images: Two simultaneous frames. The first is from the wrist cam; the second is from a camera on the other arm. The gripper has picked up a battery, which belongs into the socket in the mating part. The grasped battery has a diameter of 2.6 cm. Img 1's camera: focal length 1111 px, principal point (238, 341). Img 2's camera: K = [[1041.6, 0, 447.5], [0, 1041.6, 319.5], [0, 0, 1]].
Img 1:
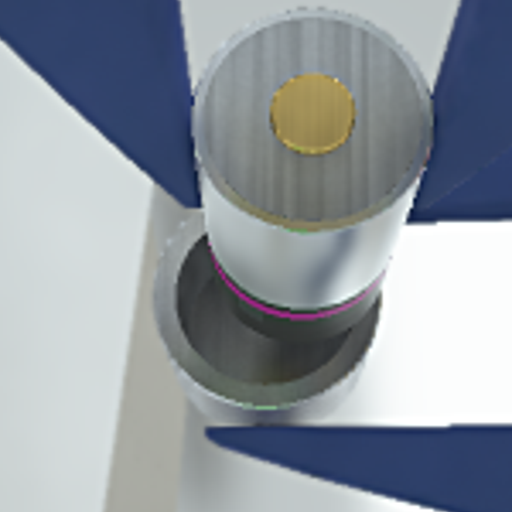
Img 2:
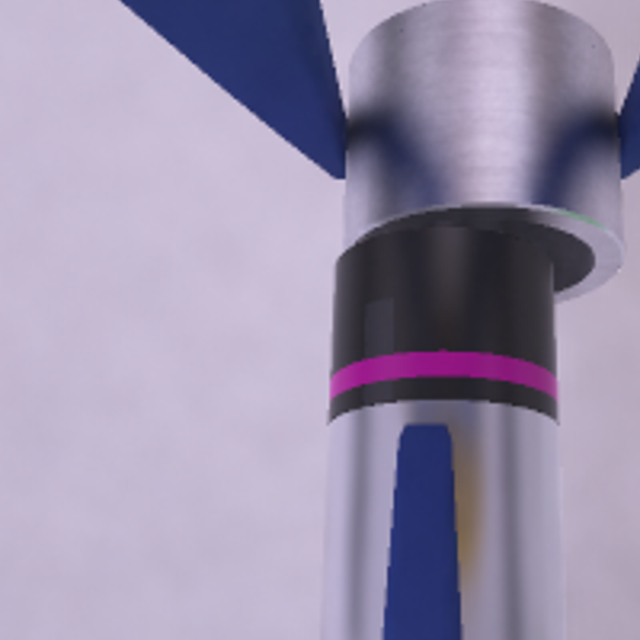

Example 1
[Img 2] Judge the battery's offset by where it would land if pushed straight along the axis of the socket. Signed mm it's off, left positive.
4.8 mm

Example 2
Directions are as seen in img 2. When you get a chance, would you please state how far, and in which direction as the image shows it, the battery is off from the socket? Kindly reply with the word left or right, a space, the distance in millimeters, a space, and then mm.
left 4.8 mm

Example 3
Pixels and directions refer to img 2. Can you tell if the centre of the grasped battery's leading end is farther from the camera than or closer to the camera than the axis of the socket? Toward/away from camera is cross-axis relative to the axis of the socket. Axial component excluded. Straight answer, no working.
Closer

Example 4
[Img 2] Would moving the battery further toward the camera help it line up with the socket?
No

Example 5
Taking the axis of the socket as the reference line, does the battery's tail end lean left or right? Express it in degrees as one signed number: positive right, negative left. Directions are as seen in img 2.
0
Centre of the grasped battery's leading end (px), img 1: (298, 259)
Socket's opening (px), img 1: (266, 295)
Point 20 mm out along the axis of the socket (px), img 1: (265, 254)
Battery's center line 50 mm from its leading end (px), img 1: (312, 116)
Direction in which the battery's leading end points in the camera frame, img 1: [0.02, 0.23, 0.97]
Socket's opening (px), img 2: (483, 265)
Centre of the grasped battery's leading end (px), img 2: (444, 270)
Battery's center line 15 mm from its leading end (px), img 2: (443, 391)
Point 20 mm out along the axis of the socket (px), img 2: (485, 422)
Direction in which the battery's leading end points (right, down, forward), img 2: [0.00, -0.94, 0.34]
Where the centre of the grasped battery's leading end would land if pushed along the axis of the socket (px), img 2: (444, 250)
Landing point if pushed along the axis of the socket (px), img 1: (298, 264)
